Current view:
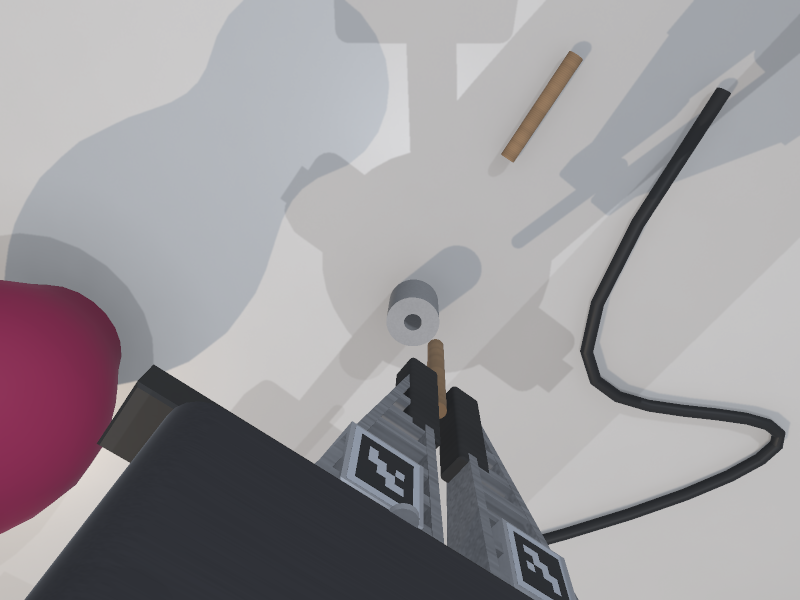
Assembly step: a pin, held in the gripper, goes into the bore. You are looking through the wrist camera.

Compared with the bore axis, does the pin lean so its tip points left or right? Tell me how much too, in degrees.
1° right
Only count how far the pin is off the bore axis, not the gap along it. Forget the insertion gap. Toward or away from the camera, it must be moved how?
Toward the camera
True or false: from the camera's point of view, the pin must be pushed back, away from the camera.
False
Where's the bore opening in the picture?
(412, 322)
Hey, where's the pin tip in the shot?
(435, 346)
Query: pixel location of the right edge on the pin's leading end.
(443, 346)
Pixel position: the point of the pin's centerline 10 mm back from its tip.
(435, 360)
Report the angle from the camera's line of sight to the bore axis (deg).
23
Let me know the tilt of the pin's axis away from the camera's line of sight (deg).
27
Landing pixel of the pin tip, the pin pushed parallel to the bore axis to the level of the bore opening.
(434, 324)
